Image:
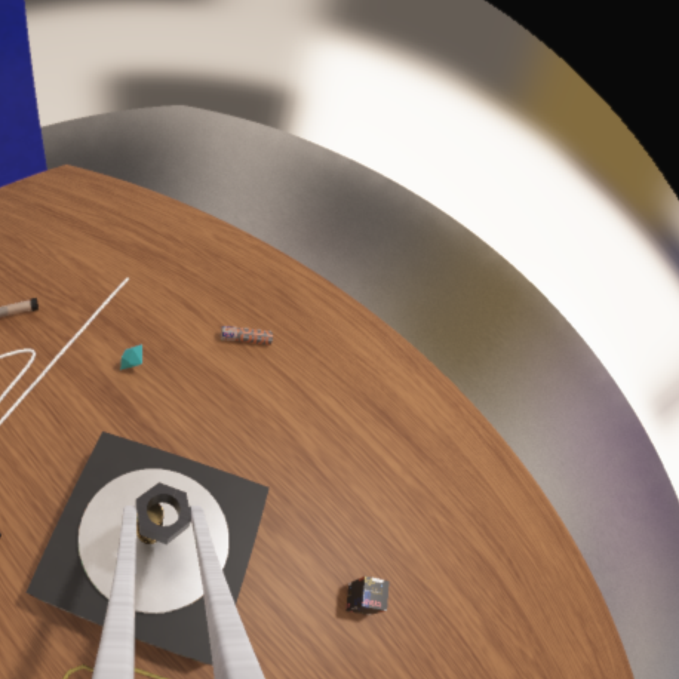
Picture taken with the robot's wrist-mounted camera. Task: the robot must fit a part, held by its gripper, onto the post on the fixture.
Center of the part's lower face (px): (162, 517)
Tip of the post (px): (149, 513)
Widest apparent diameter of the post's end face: 27 px
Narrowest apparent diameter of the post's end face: 25 px
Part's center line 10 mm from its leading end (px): (163, 511)
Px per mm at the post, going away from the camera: 1.7
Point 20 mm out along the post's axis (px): (149, 498)
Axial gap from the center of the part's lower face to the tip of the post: 3.7 mm
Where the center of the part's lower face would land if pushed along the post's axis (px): (161, 520)
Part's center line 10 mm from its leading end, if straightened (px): (162, 511)
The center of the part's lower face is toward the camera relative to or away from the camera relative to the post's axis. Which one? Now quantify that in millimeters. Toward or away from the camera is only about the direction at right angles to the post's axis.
3.7 mm toward
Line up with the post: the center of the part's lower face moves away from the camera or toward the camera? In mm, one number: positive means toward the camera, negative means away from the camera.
-3.7
